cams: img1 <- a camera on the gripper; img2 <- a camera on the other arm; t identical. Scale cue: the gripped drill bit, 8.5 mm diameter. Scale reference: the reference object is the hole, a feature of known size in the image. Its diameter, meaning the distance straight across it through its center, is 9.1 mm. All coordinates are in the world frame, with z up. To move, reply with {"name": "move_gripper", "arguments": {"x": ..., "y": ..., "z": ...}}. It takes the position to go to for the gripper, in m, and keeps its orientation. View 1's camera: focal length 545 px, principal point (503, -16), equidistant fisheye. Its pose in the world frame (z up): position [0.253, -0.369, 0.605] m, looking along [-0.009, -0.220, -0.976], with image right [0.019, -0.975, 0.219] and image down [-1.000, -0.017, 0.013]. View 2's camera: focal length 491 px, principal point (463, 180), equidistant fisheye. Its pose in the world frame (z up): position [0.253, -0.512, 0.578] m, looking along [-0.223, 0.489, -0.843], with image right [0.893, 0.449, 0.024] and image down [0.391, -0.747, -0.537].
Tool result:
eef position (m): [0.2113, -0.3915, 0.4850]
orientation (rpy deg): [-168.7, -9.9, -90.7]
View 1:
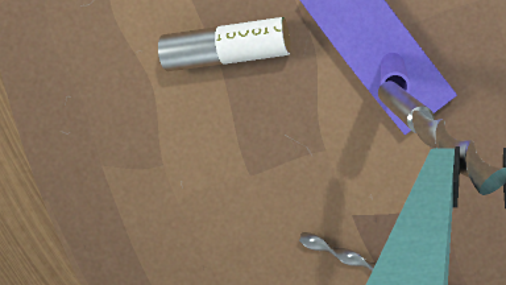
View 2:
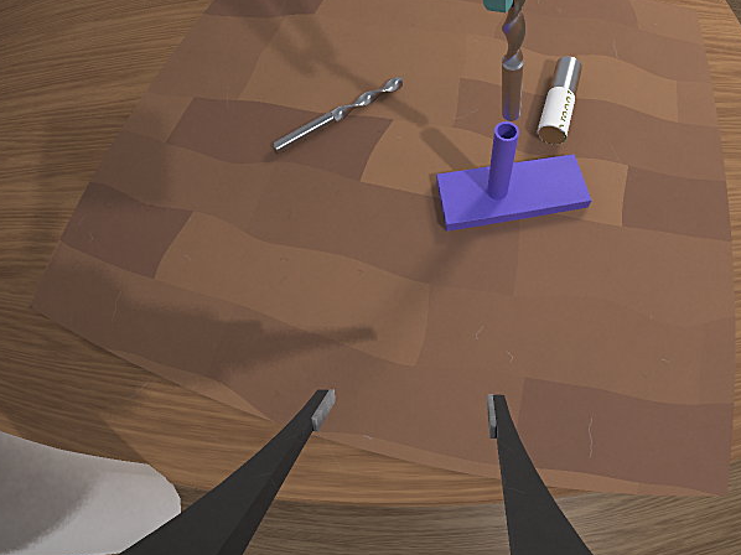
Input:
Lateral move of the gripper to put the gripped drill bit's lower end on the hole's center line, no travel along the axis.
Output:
{"name": "move_gripper", "arguments": {"x": 0.2114, "y": -0.3943, "z": 0.4850}}

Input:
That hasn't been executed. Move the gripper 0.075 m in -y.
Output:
{"name": "move_gripper", "arguments": {"x": 0.2113, "y": -0.4665, "z": 0.4850}}
